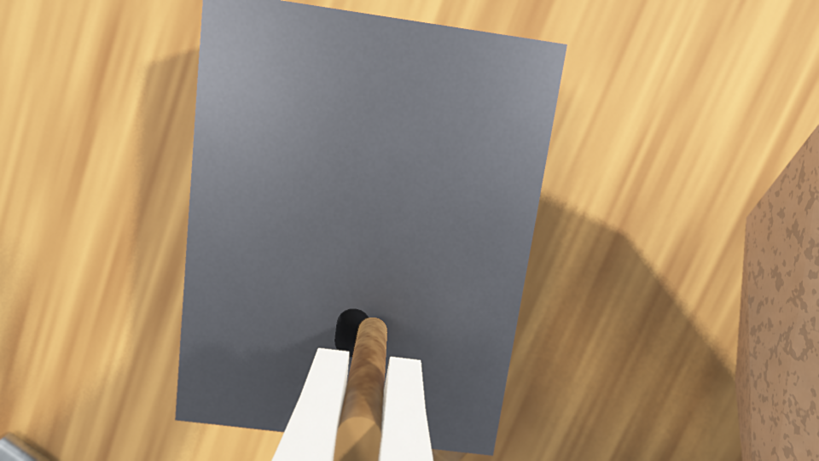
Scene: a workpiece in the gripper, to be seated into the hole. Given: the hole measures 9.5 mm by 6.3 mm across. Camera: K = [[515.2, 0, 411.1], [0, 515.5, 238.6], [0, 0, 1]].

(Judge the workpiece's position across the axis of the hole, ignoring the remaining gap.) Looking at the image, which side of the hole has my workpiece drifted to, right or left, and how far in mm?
Right, 3.6 mm

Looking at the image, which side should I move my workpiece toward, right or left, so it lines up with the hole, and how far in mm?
Left, 3.6 mm

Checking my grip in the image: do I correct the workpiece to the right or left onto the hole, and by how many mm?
Left, 3.6 mm

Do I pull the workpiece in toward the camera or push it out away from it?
Push it out away from the camera, 0.7 mm.
